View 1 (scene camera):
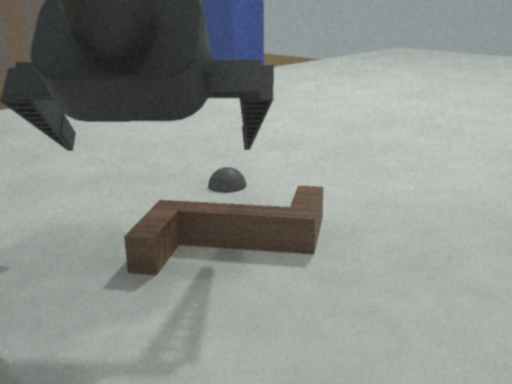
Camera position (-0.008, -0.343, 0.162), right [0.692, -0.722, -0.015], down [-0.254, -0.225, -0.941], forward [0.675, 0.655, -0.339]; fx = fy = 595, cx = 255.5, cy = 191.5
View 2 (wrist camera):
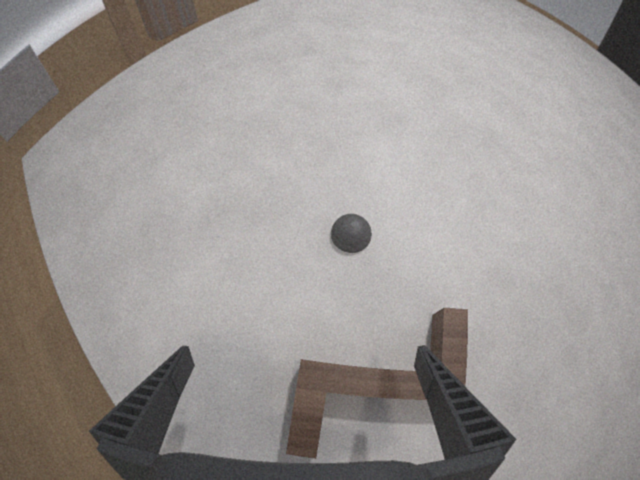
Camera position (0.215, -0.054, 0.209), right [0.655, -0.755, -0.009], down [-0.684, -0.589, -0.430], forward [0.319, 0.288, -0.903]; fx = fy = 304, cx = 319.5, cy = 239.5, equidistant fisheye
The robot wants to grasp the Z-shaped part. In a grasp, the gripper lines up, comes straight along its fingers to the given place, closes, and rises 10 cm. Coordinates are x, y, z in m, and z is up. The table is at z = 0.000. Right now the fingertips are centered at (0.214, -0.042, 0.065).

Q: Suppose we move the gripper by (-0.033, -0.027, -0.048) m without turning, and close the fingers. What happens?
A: It's held firmly, and lifts cleanly.

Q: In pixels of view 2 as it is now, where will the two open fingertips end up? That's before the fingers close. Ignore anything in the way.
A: (217, 425) and (392, 426)

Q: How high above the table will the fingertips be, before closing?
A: 0.016 m

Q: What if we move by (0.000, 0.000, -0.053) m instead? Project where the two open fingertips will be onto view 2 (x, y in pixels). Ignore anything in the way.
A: (224, 362) and (391, 361)

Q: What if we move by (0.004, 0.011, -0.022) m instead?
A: (200, 340) and (393, 341)
